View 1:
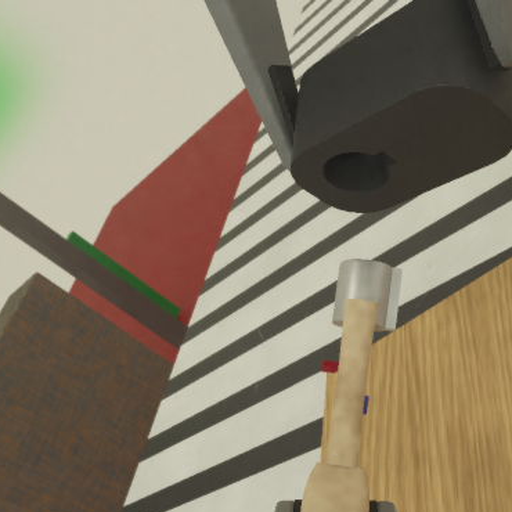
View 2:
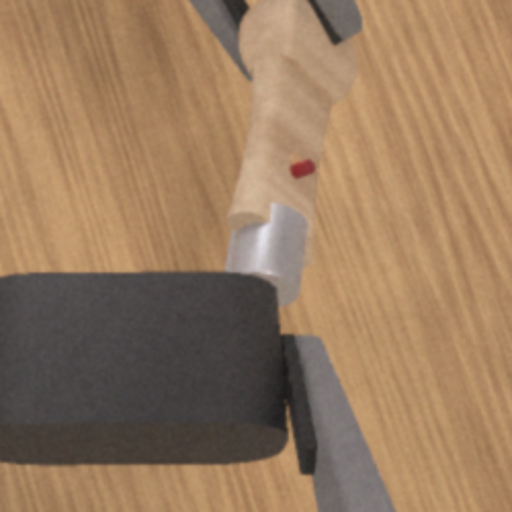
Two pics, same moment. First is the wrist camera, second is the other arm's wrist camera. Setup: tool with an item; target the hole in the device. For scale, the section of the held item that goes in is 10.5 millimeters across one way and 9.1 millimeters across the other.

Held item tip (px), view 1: [366, 266]
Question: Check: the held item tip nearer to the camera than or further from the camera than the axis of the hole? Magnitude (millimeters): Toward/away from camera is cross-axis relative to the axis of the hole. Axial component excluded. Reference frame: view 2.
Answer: Further, 15.4 mm
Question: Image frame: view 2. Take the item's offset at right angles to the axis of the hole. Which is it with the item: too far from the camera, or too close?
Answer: Too far from the camera, 15.4 mm.
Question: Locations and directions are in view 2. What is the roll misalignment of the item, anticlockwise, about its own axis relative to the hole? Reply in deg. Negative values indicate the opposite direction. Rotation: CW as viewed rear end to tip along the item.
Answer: -44
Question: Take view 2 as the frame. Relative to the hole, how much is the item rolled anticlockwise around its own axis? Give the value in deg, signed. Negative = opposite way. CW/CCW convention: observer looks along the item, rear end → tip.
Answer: -44
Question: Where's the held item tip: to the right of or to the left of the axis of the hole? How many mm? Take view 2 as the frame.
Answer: Right, 8.7 mm
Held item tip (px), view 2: [263, 290]
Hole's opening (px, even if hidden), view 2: [190, 299]
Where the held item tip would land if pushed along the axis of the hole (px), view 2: [266, 339]
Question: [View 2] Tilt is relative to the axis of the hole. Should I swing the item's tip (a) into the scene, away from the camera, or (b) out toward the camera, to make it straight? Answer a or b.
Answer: a
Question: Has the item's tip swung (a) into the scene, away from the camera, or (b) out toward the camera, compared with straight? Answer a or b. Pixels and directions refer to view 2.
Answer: b
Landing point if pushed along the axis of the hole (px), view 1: [368, 233]
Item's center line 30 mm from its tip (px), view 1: [343, 444]
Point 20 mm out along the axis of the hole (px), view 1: [347, 292]
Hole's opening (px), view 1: [356, 172]
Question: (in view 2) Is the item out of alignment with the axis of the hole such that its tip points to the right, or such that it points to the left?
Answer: Left
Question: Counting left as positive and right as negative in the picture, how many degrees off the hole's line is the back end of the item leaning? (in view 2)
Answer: -11°
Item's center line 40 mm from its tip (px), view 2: [298, 51]
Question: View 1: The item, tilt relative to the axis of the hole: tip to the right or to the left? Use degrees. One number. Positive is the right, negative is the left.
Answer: +3
